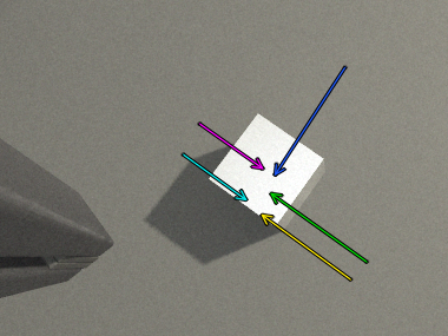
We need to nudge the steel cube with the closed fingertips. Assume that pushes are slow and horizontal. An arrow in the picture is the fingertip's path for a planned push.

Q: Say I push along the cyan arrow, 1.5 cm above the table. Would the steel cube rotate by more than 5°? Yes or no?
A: Yes
